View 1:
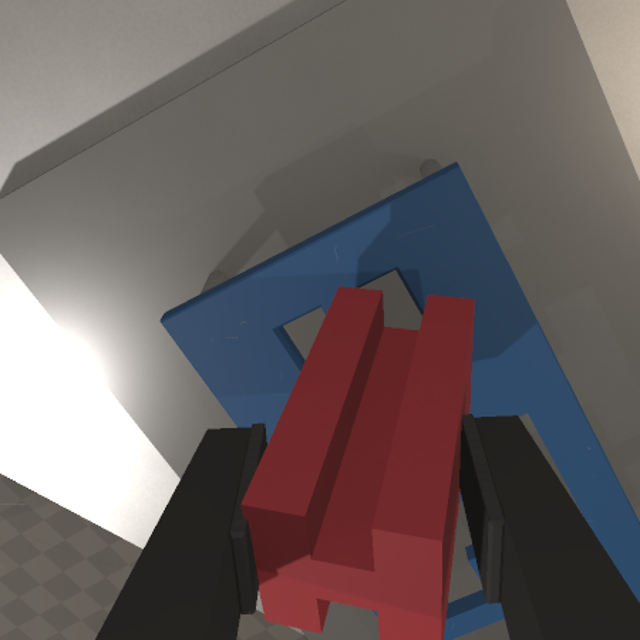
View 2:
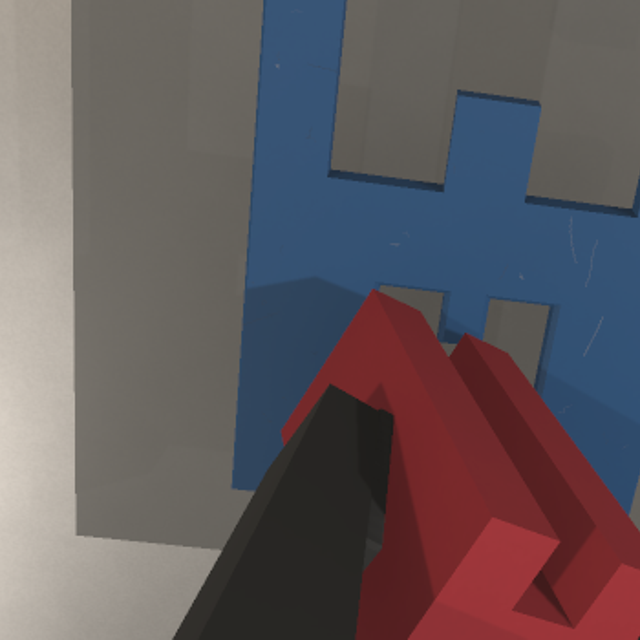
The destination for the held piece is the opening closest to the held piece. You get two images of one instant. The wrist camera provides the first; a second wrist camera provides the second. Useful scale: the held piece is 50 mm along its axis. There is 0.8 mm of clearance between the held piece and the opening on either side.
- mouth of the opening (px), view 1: (367, 352)
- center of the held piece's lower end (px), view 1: (406, 346)
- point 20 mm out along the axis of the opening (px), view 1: (371, 411)
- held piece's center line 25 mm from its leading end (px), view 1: (381, 442)
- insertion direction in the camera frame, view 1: [-0.02, -0.33, 0.94]
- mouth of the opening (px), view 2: (455, 374)
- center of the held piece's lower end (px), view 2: (397, 390)
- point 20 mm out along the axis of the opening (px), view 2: (457, 450)
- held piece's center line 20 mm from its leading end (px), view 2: (435, 470)
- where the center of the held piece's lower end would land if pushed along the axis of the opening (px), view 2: (399, 372)
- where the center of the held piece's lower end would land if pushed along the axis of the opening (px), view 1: (403, 332)
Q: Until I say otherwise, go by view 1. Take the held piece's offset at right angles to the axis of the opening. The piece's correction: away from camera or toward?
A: Away from the camera.
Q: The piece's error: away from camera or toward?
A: Toward the camera.
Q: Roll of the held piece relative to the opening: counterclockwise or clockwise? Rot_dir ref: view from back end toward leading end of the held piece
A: clockwise
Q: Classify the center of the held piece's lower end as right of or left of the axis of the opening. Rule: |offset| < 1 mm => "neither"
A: right
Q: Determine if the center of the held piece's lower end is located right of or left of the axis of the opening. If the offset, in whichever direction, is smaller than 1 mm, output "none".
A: right
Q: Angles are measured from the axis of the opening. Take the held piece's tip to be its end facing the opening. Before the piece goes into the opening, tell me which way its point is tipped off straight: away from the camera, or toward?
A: Toward
